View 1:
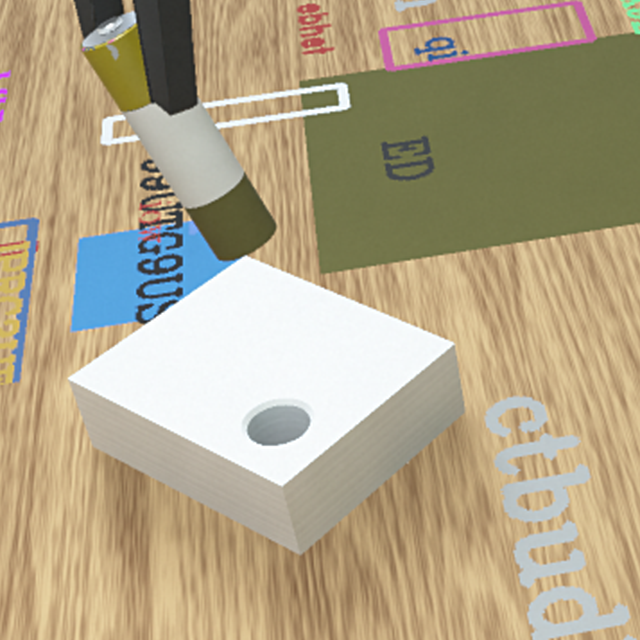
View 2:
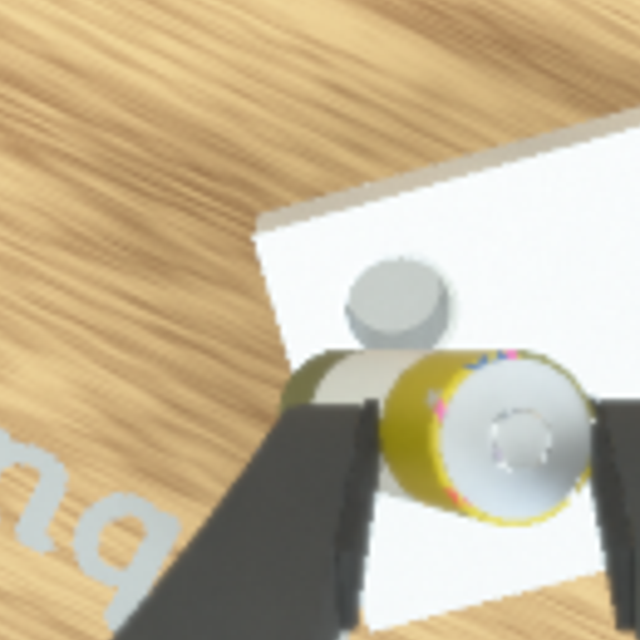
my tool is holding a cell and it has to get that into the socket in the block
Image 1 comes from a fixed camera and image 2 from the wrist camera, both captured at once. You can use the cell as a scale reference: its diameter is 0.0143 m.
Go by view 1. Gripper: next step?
Swing the cell's back end 17.0° right and 10.6° closer to the camera, pivoting on its tip. Shift the cell 3.5 mm left and 8.1 mm farther from the camera. Then push it straight in.
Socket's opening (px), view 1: (277, 421)
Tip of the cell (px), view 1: (247, 242)
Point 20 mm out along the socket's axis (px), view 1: (259, 354)
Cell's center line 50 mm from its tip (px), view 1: (112, 28)
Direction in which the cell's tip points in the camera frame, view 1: [0.38, 0.73, 0.57]
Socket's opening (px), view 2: (398, 310)
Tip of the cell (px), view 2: (341, 414)
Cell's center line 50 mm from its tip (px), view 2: (517, 438)
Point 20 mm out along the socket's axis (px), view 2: (405, 341)
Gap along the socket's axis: 54.6 mm
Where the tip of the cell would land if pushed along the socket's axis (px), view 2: (335, 313)
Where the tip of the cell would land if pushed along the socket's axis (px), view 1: (298, 439)
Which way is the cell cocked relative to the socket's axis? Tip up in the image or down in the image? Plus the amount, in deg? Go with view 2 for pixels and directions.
Down, 12.2°
